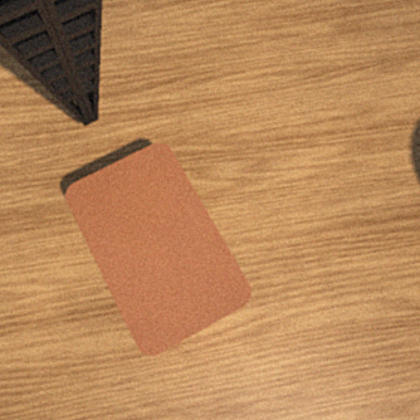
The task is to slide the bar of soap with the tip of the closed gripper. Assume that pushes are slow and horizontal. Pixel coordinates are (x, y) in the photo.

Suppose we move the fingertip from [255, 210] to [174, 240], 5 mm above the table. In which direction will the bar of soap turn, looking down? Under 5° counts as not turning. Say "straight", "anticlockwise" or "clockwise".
straight
